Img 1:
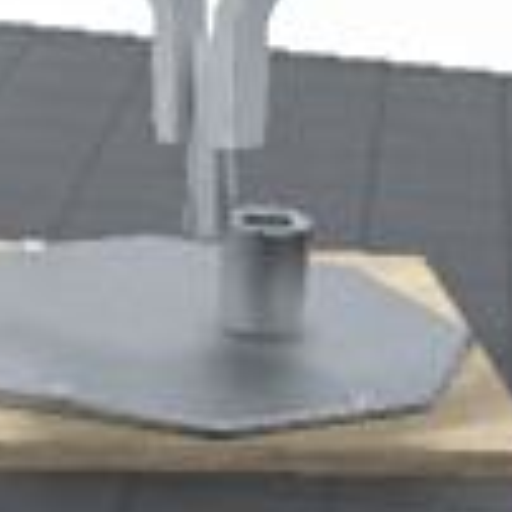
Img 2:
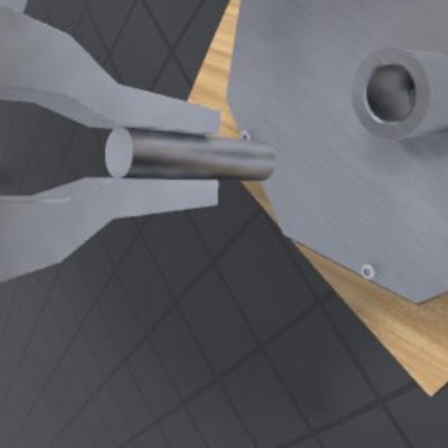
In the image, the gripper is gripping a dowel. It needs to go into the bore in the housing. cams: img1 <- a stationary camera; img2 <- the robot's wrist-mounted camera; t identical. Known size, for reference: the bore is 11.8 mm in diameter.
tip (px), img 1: (210, 235)
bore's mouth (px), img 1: (267, 219)
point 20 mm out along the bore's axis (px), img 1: (274, 126)
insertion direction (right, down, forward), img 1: [-0.10, 0.94, 0.33]
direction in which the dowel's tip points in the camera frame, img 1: [-0.03, 0.98, 0.19]
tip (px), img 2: (260, 161)
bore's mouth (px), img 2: (388, 93)
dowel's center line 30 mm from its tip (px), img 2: (157, 154)
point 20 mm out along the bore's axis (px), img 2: (326, 93)
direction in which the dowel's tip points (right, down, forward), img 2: [0.59, 0.01, 0.81]
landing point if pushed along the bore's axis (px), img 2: (276, 158)
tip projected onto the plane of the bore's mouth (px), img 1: (208, 261)

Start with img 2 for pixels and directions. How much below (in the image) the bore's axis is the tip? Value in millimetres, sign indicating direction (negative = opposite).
12

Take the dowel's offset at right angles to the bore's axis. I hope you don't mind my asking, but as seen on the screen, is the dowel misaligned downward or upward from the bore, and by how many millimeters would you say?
Downward, 12 mm

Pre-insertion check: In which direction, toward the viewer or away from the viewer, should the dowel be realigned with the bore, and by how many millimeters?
Toward the viewer, 33 mm

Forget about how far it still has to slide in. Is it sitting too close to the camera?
No

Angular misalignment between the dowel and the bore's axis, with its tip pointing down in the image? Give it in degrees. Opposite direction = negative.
8

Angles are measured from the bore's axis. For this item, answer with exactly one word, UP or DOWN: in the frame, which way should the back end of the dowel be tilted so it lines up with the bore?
DOWN

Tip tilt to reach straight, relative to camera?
4° toward the camera.

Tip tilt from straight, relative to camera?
4° away from the camera.

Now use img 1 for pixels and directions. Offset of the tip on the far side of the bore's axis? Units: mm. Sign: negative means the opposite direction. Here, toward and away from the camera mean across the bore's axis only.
-33

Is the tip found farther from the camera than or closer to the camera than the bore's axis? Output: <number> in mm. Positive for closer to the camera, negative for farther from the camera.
33

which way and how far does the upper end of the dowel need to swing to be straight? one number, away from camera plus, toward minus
-9°
